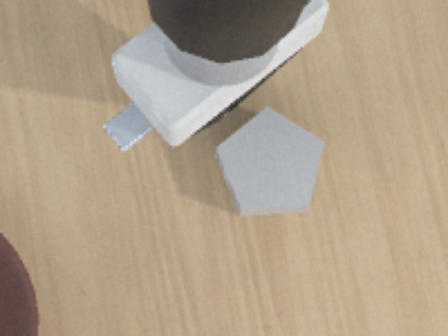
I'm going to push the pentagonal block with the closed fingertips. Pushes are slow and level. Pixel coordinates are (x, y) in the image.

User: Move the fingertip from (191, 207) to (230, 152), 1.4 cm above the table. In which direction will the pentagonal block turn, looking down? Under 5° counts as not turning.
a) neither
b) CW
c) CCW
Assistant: b

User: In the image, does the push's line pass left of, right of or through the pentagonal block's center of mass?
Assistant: Left of it

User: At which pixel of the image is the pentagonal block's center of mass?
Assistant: (270, 166)

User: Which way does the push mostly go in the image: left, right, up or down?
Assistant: up
